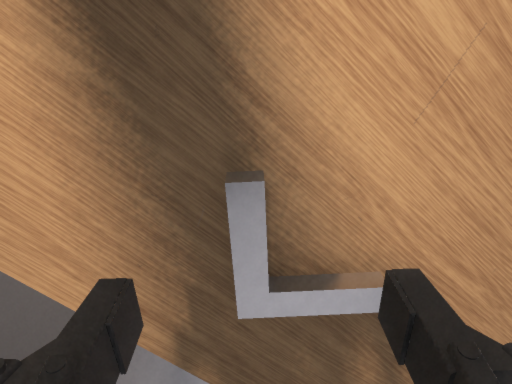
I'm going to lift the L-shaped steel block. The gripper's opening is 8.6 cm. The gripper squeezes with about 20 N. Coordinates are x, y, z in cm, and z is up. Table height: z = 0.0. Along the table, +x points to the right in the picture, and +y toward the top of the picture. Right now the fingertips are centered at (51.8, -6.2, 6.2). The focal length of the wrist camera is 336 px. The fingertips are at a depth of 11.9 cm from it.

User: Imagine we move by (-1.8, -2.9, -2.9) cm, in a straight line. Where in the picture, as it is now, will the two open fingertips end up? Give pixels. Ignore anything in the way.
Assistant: (128, 304) and (312, 298)

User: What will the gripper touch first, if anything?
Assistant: Nothing

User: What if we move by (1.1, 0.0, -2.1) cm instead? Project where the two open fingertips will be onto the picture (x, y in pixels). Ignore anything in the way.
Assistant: (180, 265) and (389, 258)

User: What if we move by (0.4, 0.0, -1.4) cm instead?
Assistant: (159, 276) and (378, 268)

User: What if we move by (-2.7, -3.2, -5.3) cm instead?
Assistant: (126, 276) and (286, 270)
